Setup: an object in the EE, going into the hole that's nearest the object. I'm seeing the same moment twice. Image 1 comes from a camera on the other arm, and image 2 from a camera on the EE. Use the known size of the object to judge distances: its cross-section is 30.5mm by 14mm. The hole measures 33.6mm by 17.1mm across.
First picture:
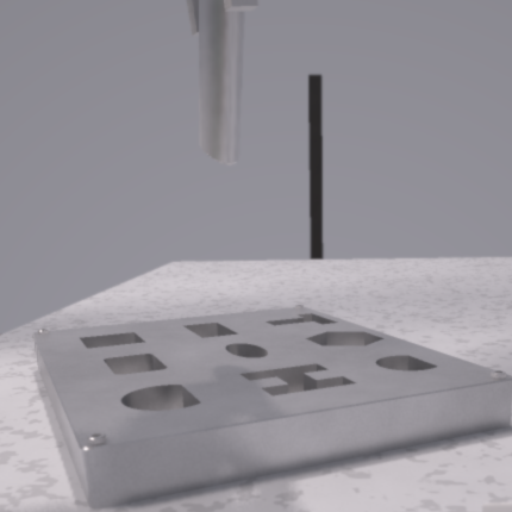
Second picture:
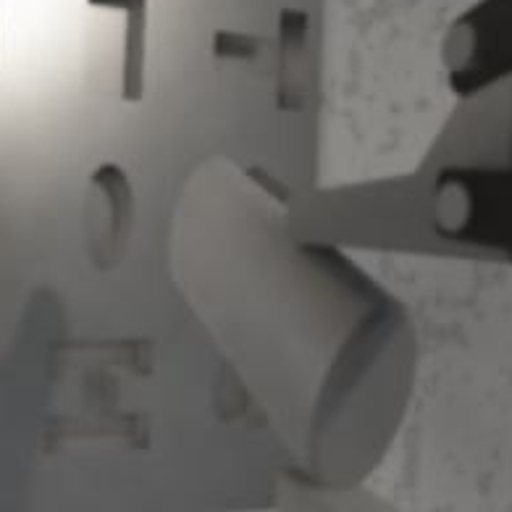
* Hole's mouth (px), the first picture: (246, 350)
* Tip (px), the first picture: (219, 152)
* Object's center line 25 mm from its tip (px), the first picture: (220, 85)
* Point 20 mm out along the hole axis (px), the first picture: (244, 306)
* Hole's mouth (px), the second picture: (107, 216)
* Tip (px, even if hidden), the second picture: (201, 224)
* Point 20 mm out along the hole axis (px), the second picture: (129, 217)
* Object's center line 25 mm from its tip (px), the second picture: (252, 281)
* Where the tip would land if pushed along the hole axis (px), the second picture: (84, 217)
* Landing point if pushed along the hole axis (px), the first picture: (231, 352)
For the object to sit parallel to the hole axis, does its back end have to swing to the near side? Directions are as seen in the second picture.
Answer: No
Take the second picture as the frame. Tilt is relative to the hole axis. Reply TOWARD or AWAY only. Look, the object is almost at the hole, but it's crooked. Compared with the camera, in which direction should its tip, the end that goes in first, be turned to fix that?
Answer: TOWARD
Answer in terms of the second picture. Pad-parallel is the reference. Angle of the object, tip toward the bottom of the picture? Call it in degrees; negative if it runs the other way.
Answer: -22
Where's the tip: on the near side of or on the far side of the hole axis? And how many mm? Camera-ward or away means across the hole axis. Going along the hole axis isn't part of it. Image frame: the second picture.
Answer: Near side, 7.8 mm
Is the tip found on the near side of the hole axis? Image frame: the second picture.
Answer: Yes
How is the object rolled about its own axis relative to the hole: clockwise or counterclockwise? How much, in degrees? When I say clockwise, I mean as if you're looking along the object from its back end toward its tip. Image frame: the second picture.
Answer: 0°
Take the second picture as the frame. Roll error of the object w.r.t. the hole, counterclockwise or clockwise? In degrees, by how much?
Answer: 0°
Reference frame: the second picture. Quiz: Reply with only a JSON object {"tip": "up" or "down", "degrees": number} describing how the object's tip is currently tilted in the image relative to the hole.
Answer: {"tip": "up", "degrees": 22}
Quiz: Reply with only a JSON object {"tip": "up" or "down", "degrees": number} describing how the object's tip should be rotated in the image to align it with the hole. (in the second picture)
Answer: {"tip": "down", "degrees": 22}
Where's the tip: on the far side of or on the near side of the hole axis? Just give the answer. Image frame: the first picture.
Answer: Near side
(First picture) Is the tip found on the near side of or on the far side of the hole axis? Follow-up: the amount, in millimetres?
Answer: Near side, 3.0 mm
